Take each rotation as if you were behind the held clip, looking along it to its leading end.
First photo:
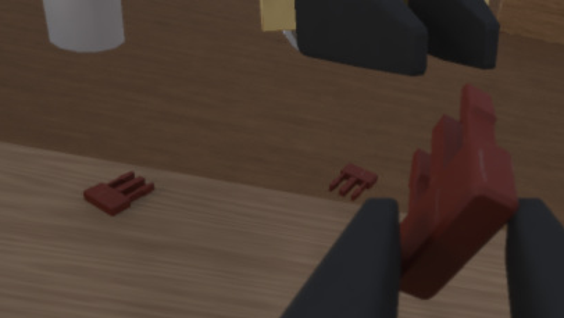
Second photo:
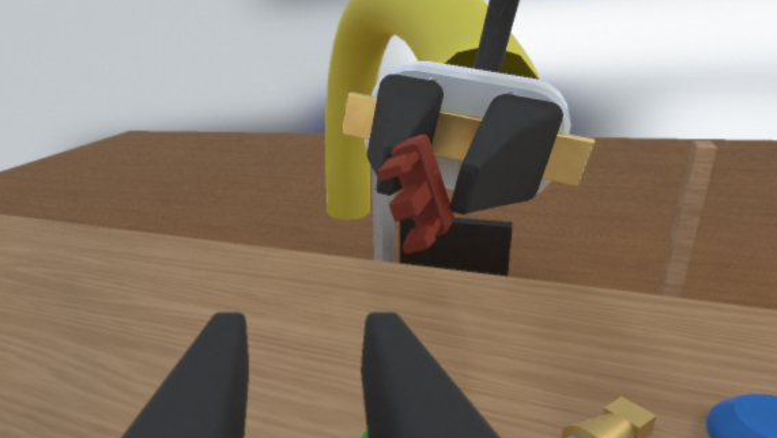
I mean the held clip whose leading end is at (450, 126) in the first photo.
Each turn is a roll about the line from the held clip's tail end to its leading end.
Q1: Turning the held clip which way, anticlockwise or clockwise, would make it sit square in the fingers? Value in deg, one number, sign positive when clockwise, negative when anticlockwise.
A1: -31
